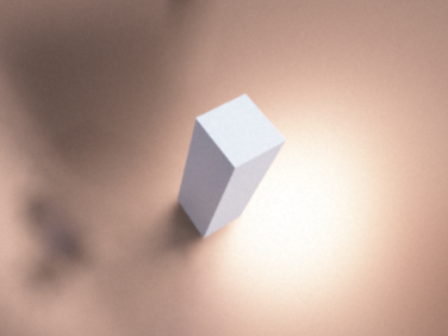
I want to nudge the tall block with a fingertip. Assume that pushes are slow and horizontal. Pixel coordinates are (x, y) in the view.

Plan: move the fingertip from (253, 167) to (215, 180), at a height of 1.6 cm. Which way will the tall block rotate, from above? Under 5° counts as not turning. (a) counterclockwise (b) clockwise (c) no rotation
a

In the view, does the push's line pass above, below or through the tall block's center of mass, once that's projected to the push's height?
Above it

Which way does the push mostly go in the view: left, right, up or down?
left
